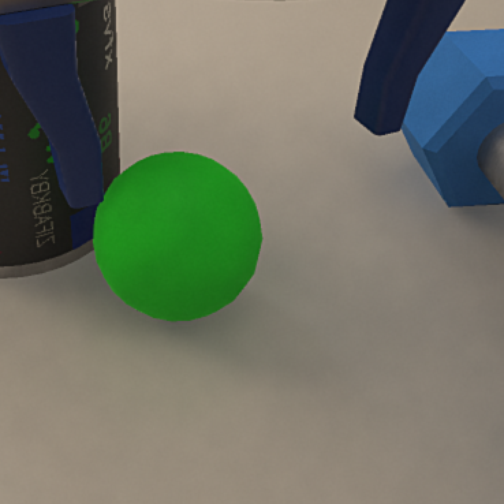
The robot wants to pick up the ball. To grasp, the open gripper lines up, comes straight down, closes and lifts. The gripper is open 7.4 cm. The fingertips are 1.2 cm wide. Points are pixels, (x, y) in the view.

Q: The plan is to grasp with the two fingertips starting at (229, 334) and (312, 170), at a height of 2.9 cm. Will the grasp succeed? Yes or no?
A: No
